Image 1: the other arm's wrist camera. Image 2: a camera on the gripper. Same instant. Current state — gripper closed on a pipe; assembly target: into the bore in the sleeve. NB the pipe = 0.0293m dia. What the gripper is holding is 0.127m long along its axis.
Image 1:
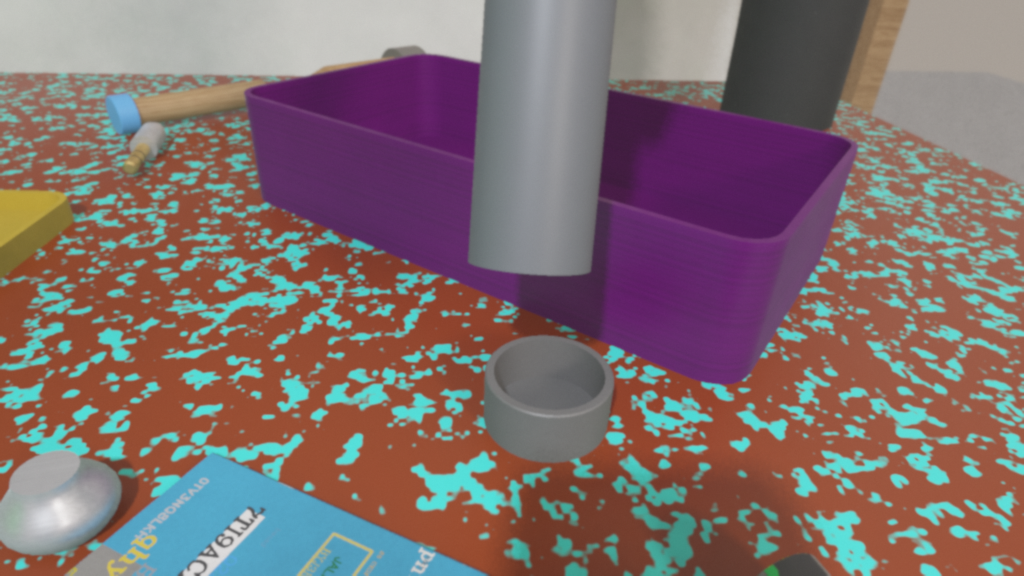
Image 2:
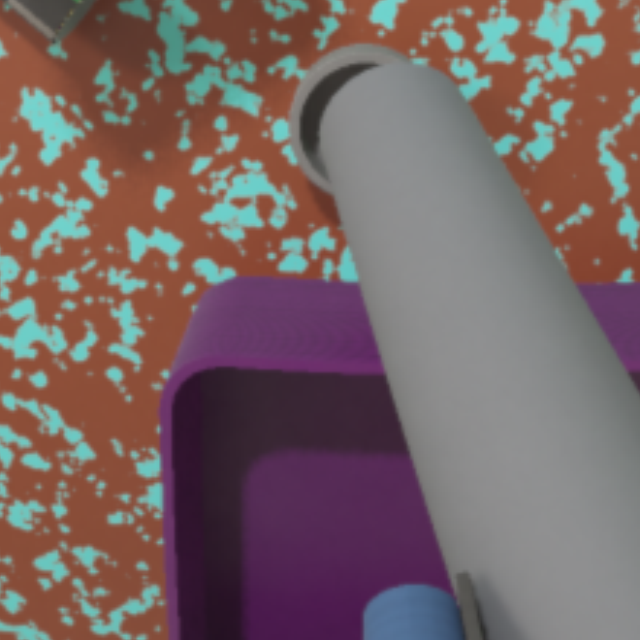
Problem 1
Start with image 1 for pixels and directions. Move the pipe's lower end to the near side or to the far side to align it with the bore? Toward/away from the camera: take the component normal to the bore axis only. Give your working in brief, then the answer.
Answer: Tip at [529, 265], bore at [549, 372]
Gap along the axis ≈ 34.3 mm
Pushed straight in, it lands at [521, 377]
Its miss has a component of 7.9 px to the near side
Scale that way ≈ 2.34 px/mm
Offset = 7.9 / 2.34 = 3.4 mm
=> Far side
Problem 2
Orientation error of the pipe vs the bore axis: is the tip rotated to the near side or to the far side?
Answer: Near side
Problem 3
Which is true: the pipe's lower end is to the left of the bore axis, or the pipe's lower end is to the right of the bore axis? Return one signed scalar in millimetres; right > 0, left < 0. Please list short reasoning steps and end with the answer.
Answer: Tip at [529, 265], bore at [549, 372]
Gap along the axis ≈ 34.3 mm
Pushed straight in, it lands at [521, 377]
Its miss has a component of 27.0 px left
Scale that way ≈ 3.73 px/mm
Offset = 27.0 / 3.73 = 7.2 mm
=> -7.2
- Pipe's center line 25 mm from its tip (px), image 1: [537, 158]
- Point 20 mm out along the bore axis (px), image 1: [555, 310]
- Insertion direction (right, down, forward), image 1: [-0.05, 0.85, 0.52]
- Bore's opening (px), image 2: [366, 128]
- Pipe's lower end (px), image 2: [395, 131]
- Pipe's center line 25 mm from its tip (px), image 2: [427, 204]
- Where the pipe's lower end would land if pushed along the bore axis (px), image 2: [387, 100]
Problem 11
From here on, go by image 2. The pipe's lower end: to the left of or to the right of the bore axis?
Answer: Right
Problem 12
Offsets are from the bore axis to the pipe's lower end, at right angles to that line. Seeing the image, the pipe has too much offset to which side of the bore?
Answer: The right
